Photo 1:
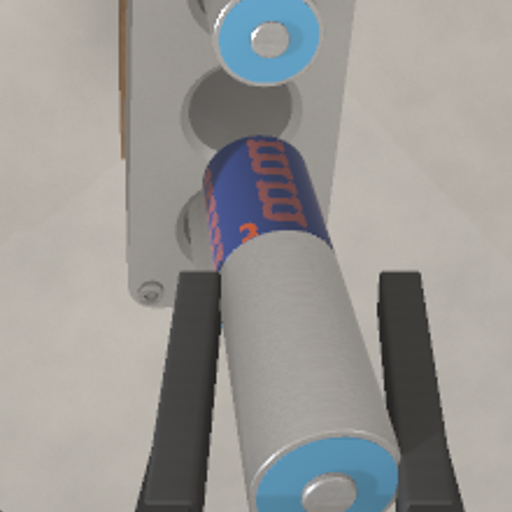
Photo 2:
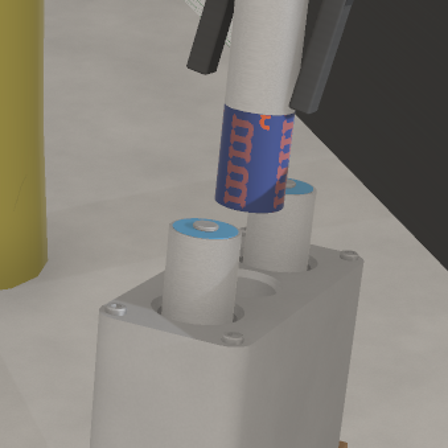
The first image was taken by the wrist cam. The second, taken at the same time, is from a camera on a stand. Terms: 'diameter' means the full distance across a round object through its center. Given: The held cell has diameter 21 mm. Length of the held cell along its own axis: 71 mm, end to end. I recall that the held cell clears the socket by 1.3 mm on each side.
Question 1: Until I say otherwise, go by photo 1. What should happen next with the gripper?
It's lined up and straight, so slide it straight in.
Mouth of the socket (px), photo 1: (242, 114)
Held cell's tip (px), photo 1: (255, 179)
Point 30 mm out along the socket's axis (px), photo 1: (261, 193)
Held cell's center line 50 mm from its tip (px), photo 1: (300, 372)
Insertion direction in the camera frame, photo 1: [-0.18, -0.42, 0.89]
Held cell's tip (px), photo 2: (249, 203)
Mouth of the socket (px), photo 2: (238, 282)
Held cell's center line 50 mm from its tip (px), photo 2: (267, 36)
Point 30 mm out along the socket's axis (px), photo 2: (248, 187)
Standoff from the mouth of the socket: 25 mm
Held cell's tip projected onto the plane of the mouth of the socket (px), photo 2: (240, 282)
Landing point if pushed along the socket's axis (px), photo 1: (239, 115)
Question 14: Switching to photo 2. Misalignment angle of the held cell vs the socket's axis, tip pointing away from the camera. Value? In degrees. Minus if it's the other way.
0
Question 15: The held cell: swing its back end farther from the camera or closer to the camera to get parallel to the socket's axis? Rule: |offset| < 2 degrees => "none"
none
